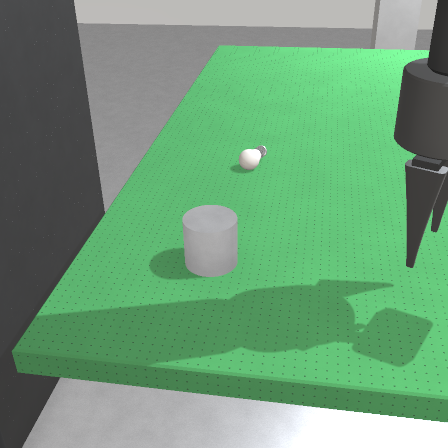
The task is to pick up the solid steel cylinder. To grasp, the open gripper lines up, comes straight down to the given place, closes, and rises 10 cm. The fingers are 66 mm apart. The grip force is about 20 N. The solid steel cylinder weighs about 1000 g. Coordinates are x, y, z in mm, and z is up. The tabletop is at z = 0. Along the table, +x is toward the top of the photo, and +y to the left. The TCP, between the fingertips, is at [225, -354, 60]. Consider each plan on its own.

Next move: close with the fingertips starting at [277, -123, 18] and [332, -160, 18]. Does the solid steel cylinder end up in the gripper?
No.

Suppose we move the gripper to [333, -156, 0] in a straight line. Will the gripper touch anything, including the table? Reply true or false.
true

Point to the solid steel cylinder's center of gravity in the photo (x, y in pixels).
[210, 240]

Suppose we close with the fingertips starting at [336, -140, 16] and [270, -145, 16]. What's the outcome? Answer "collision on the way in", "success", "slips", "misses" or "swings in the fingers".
collision on the way in

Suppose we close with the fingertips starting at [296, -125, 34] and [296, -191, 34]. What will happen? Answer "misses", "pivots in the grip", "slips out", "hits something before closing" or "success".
success

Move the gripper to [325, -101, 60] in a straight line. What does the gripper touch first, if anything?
Nothing

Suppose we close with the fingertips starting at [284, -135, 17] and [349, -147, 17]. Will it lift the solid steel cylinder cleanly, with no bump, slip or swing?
No.

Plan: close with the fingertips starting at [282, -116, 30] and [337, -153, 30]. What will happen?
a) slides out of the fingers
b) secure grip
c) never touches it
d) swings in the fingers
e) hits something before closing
a

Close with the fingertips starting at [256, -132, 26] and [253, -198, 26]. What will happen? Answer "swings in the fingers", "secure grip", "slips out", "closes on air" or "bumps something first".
closes on air

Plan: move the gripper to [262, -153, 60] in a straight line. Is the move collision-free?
Yes.
